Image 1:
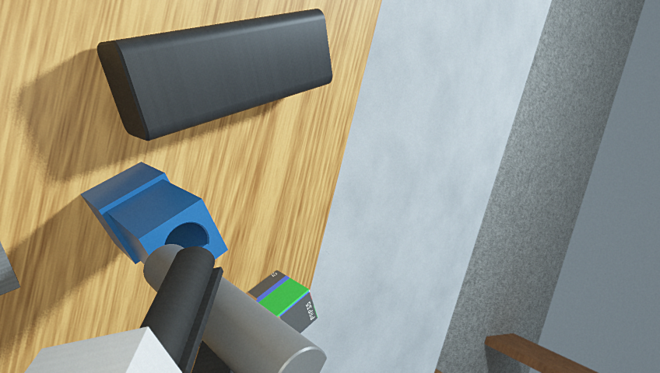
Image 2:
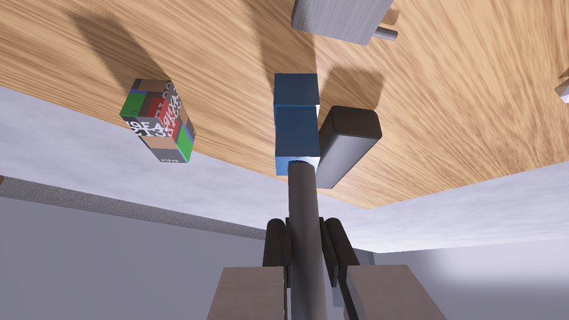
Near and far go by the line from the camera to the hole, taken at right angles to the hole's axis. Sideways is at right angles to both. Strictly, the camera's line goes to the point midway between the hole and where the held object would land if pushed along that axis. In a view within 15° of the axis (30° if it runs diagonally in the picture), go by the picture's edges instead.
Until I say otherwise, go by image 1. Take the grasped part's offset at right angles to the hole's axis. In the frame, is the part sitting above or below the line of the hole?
Below
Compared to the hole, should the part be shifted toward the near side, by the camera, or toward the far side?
Toward the far side, 4.5 mm.
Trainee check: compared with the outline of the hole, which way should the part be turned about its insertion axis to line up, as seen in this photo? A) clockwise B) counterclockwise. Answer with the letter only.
A
